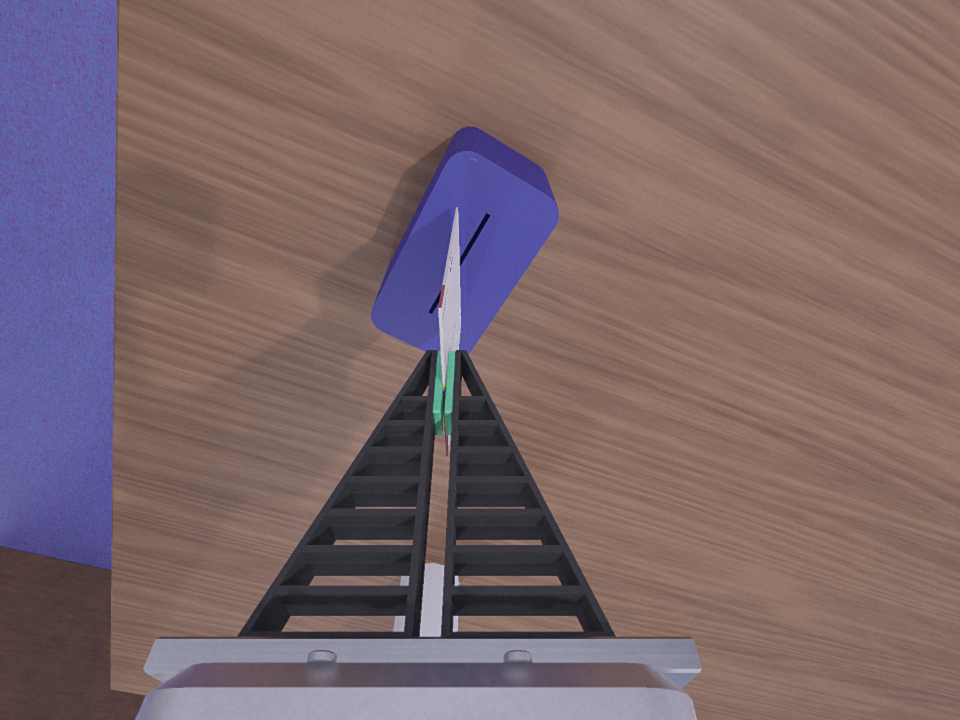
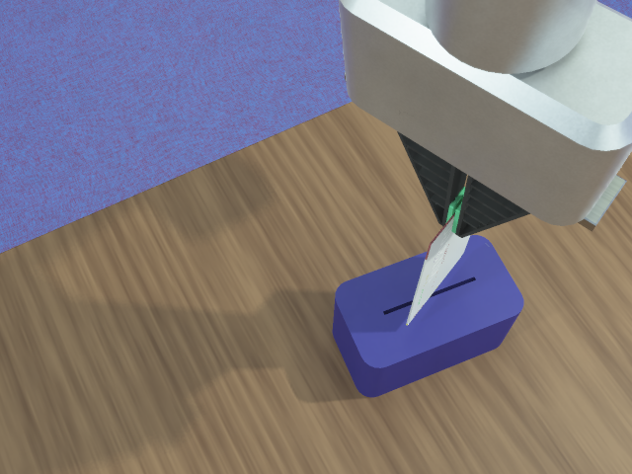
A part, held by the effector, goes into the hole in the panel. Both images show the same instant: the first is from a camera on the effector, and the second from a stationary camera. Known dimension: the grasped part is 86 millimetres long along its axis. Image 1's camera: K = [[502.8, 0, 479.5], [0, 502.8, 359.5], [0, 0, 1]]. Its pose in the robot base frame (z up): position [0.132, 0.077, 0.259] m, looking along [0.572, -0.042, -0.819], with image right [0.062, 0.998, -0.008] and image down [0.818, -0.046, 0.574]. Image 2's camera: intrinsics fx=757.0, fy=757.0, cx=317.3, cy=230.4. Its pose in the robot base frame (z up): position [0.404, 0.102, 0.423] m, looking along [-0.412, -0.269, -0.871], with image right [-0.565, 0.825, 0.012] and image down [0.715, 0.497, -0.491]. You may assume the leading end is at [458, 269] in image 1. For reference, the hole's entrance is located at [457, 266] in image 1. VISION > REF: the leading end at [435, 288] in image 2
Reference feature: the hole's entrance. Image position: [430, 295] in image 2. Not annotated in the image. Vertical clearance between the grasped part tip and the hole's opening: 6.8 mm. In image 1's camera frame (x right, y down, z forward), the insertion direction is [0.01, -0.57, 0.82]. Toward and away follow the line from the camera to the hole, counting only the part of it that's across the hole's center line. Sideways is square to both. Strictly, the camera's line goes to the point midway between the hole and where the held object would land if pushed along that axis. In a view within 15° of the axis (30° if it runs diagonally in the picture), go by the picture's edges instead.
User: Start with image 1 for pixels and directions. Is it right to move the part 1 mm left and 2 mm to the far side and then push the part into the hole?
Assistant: Not yet. Roll the part 30° clockwise, as seen from its tail end. Then make that move, and push it straight in.
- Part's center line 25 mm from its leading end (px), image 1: [455, 295]
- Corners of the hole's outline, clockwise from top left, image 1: [486, 213], [490, 215], [432, 313], [428, 311]
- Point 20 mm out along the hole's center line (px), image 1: [455, 287]
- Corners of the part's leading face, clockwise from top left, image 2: [460, 255], [461, 256], [408, 324], [407, 323]
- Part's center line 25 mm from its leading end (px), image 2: [442, 266]
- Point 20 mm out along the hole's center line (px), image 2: [435, 279]
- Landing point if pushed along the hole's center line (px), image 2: [433, 294]
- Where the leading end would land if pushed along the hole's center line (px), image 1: [459, 262]
